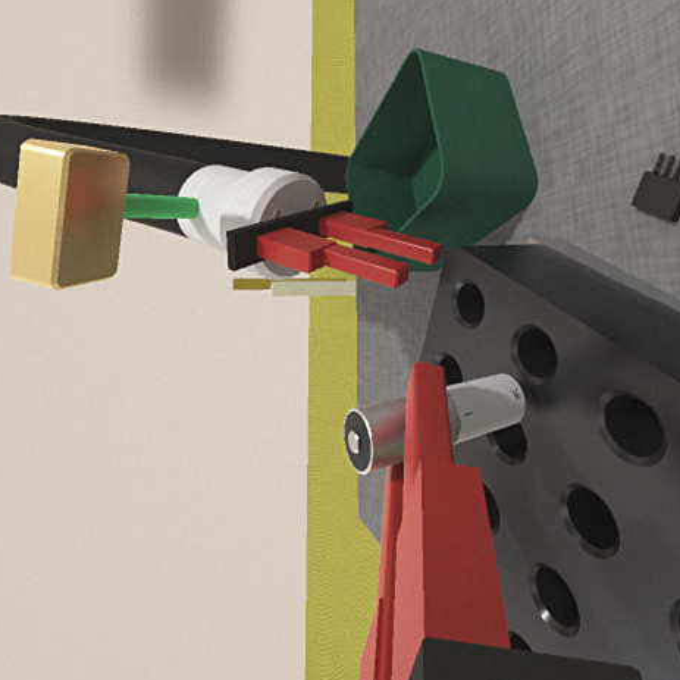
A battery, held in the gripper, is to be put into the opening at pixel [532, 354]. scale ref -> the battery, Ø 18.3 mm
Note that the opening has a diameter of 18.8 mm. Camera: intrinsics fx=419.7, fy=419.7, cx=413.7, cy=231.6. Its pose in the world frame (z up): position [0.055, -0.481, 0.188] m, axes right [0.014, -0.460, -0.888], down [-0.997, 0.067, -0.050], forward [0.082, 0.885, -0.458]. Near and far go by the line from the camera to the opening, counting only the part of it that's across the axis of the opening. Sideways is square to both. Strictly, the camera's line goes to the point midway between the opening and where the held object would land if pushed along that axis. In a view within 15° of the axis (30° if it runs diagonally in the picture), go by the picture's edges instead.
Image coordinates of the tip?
(507, 398)
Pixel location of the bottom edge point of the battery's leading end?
(515, 423)
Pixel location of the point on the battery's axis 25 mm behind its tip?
(458, 412)
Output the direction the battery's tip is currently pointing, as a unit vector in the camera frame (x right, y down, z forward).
[0.82, 0.03, 0.58]
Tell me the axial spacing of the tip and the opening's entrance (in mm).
8.8 mm
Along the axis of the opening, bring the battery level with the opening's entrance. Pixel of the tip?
(522, 393)
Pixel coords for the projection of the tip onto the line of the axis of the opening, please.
(517, 358)
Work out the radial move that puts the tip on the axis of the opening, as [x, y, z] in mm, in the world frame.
[16.3, -6.2, 0.2]
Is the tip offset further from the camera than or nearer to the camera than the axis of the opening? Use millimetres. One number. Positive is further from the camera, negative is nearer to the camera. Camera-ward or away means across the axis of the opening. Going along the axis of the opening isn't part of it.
12.3
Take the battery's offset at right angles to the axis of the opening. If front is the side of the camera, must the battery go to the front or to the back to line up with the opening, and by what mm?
To the front, 12.3 mm.
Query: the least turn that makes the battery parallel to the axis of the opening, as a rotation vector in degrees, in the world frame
[0, -2, 0]
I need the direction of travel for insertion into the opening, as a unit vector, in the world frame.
[0.06, 0.14, -0.99]
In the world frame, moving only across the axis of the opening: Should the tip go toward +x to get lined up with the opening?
yes
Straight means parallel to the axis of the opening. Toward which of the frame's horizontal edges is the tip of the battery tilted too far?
Toward the bottom edge
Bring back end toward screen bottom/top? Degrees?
Toward screen bottom, 2°
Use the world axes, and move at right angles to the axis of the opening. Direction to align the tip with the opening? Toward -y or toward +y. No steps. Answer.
-y
